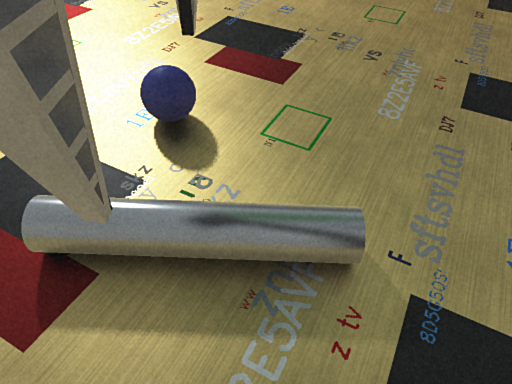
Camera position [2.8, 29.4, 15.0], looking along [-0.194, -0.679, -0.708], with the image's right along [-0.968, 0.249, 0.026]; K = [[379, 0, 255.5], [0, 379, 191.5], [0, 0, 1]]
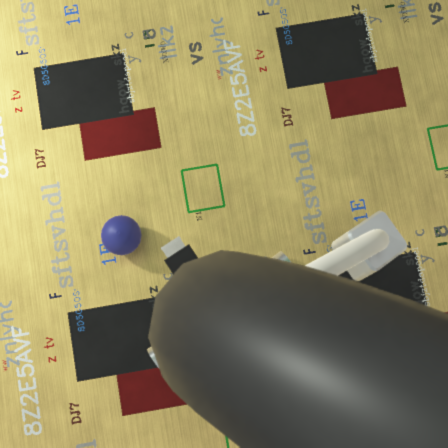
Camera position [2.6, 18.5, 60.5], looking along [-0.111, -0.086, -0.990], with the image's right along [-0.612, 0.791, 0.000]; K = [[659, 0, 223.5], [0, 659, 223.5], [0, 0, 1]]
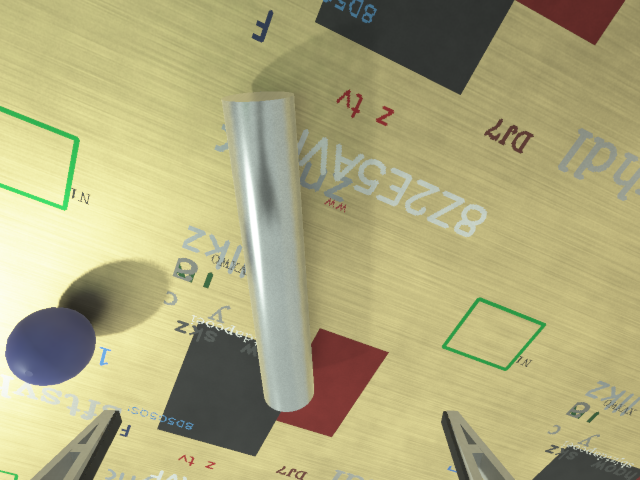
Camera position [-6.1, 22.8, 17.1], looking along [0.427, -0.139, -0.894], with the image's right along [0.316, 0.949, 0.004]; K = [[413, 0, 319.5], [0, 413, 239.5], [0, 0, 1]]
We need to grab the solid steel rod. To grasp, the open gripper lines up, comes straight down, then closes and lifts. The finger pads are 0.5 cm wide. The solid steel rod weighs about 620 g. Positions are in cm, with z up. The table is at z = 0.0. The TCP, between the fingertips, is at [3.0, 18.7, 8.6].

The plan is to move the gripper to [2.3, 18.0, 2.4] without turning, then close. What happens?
It slips out of the fingers as they lift.

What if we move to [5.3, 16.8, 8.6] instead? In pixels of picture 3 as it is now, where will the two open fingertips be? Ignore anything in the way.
[106, 477] and [396, 477]

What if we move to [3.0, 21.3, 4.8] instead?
[229, 312] and [483, 313]

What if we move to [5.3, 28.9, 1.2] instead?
[425, 258] and [634, 259]

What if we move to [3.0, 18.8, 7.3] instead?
[141, 380] and [433, 380]

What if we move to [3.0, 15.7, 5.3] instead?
[89, 359] and [339, 360]

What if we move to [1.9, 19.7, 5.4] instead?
[170, 309] and [439, 310]

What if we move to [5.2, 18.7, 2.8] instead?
[204, 339] and [415, 339]

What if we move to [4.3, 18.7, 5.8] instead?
[172, 373] and [427, 373]
